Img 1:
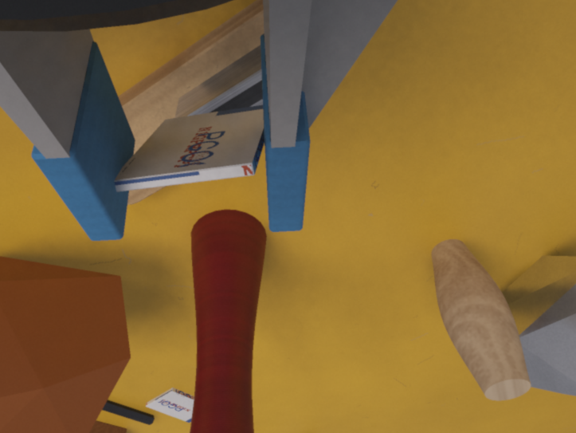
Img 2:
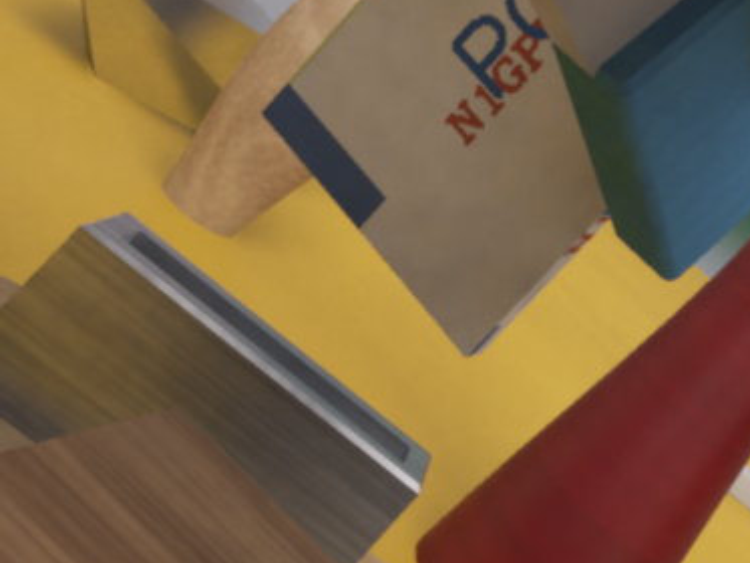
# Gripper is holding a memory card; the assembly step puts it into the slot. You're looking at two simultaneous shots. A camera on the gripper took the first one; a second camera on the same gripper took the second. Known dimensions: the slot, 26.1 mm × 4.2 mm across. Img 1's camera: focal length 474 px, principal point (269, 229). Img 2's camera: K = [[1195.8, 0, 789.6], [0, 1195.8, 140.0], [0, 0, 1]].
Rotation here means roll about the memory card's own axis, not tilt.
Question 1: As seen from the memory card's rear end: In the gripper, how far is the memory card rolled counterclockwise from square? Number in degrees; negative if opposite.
8
